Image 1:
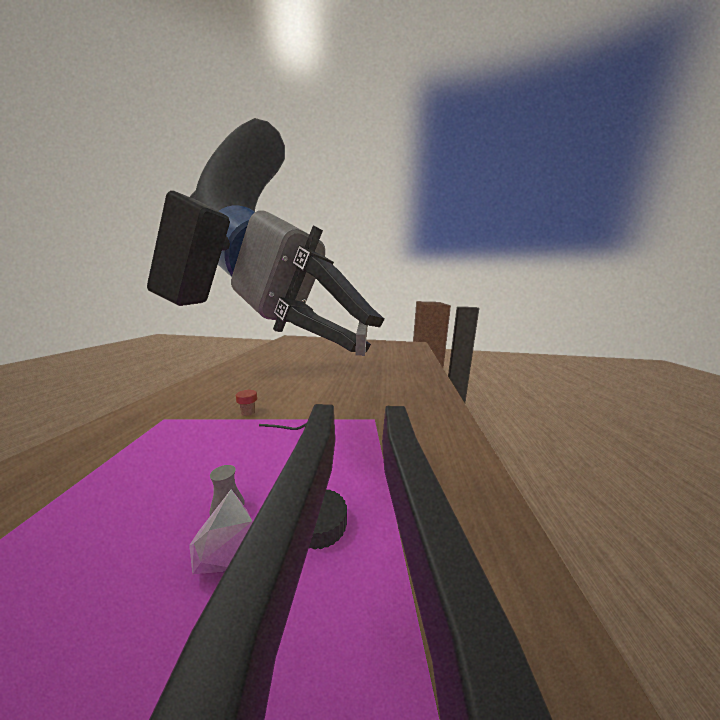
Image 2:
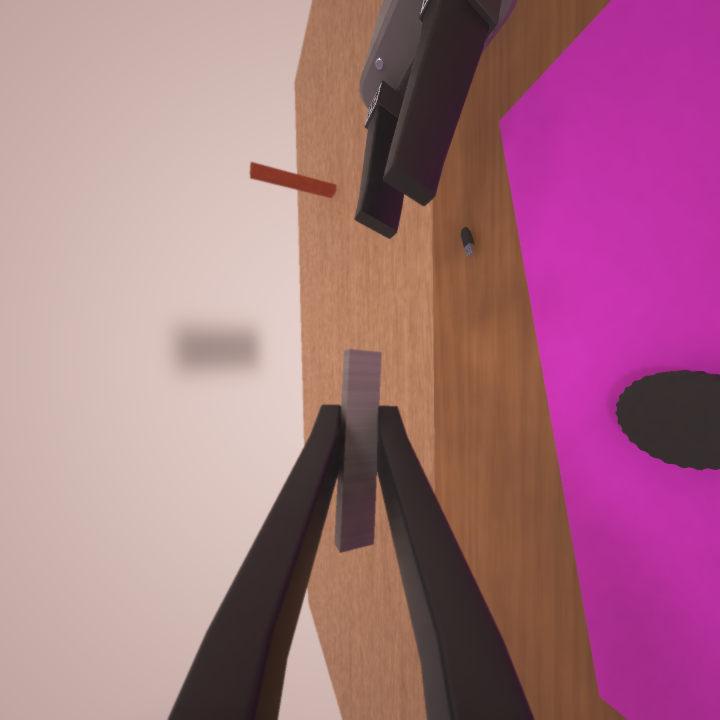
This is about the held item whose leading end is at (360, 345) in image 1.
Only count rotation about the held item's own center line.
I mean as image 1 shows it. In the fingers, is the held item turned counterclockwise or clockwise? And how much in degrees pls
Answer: 25.2° counterclockwise
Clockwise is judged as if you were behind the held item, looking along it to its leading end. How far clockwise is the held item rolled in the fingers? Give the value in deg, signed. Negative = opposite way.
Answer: 25.2
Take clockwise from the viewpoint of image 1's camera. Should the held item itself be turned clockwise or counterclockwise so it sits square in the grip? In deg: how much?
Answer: 25.2° clockwise
